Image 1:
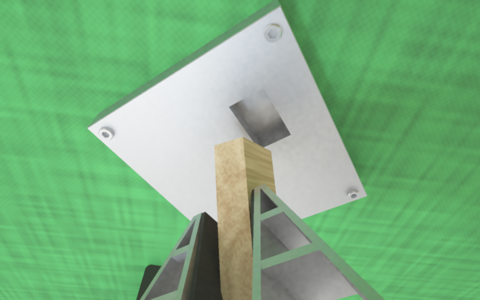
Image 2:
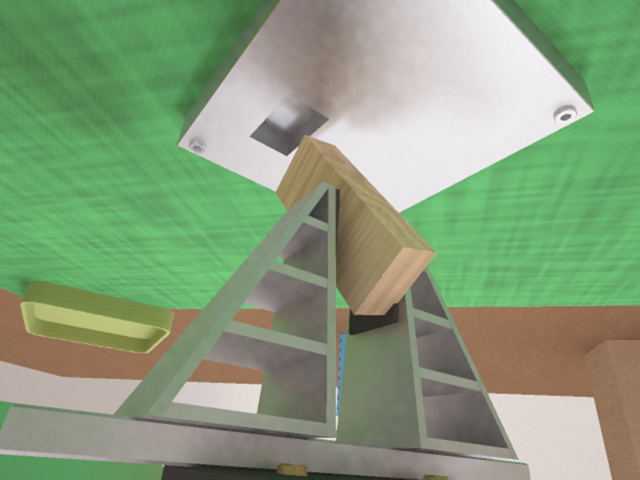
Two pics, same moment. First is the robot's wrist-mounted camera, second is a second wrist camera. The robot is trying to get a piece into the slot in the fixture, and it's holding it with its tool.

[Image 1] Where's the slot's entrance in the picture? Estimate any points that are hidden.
(261, 121)
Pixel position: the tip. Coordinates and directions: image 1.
(244, 148)
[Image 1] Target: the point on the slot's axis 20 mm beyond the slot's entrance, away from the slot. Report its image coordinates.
(264, 153)
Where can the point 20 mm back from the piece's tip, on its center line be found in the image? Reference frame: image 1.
(248, 204)
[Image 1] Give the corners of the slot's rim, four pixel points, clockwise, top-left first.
(228, 106), (263, 88), (291, 134), (258, 149)
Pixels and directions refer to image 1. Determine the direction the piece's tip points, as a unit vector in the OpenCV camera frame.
[-0.07, -0.95, 0.32]
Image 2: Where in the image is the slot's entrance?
(287, 128)
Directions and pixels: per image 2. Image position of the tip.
(304, 168)
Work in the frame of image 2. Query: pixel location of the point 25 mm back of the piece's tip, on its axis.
(342, 217)
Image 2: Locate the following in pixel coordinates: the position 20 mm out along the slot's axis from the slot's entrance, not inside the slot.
(280, 180)
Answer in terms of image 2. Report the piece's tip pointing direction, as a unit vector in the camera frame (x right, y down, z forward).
[-0.43, -0.63, 0.65]
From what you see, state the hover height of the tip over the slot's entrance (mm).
12
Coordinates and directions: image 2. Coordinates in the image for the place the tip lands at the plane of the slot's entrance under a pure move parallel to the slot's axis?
(308, 139)
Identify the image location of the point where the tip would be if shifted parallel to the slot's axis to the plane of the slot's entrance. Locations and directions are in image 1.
(243, 130)
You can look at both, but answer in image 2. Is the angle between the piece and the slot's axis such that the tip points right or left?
Left
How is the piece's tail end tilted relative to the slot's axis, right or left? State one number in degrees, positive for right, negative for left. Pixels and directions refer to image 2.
27
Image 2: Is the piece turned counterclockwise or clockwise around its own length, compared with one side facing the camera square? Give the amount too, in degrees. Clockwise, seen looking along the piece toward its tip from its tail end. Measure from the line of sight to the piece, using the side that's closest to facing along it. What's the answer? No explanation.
29° counterclockwise
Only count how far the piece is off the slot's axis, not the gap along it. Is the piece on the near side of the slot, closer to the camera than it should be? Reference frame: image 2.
No
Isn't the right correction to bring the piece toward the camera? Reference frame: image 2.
Yes
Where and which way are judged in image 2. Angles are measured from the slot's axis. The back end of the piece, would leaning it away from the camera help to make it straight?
Yes
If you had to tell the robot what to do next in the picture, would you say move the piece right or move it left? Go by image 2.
I'd say move it left.
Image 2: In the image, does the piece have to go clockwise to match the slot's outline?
Yes.
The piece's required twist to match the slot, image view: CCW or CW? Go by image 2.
CW
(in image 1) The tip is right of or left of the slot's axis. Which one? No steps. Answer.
Left
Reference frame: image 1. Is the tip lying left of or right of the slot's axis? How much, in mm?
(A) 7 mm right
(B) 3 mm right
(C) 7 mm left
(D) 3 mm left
C
